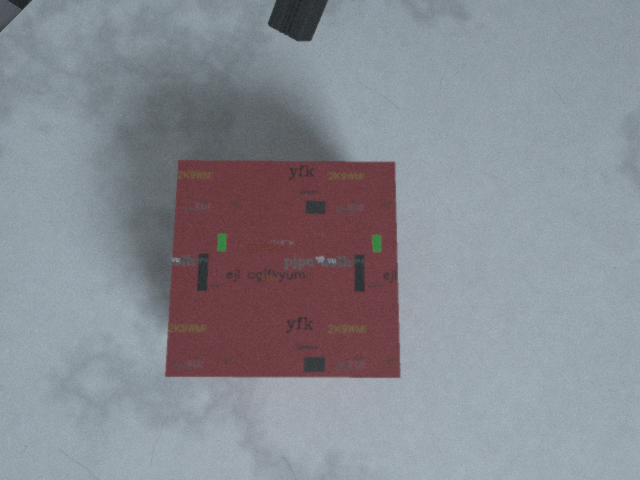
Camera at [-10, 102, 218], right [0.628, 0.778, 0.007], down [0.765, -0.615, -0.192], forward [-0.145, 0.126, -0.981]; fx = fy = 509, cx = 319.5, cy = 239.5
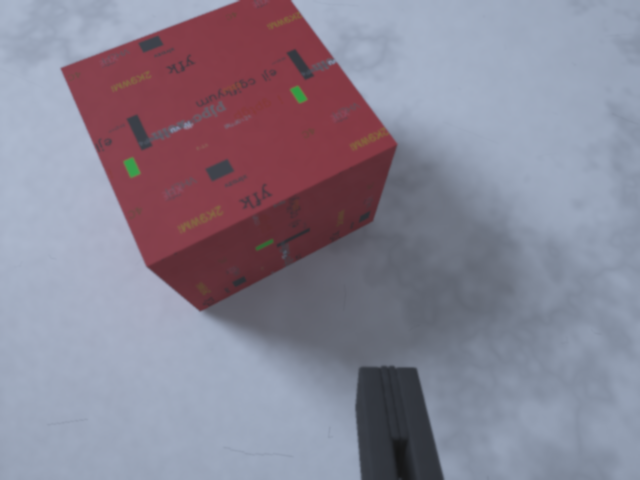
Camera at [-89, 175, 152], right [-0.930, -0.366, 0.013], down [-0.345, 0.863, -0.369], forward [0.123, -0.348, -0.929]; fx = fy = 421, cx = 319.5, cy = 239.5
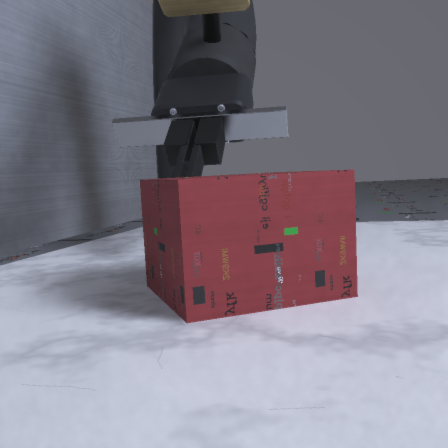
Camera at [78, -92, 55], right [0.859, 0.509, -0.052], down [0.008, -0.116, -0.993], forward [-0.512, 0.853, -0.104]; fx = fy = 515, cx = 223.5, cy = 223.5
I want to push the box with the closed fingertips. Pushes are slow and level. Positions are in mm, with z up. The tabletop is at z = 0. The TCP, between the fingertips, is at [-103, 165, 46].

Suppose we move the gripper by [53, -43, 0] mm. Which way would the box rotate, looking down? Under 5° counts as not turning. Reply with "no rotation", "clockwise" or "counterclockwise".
no rotation

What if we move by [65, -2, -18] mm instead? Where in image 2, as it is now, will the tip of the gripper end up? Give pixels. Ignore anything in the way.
[170, 298]

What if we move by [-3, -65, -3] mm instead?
[461, 177]

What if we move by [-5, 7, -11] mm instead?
[389, 425]

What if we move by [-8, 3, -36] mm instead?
[388, 412]
